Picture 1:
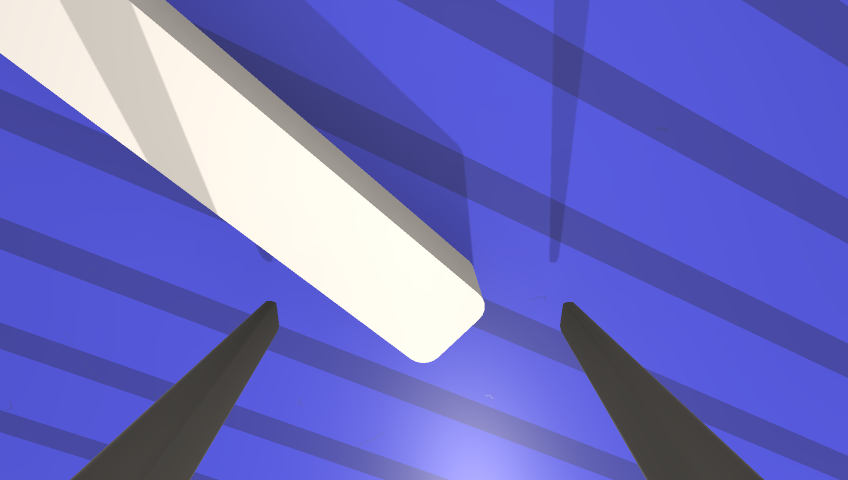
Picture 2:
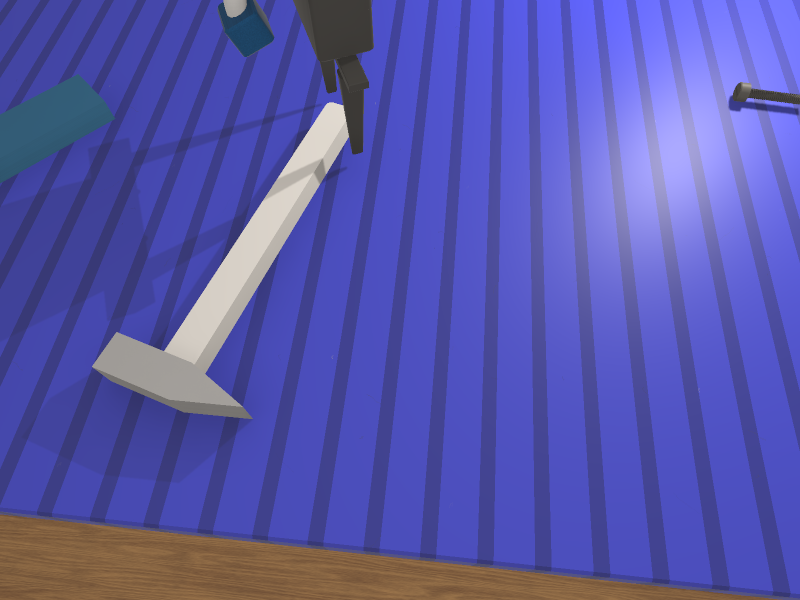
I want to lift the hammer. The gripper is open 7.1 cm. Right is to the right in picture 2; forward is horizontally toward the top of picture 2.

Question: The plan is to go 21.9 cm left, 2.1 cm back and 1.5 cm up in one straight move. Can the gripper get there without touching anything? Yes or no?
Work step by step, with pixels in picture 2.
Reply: Path of the gripper's tip: (344, 121) to (60, 127)
Height above the table: 0.9 cm to 2.4 cm
After 1.6 cm, a finger hits the hammer at (326, 135).
Answer: No
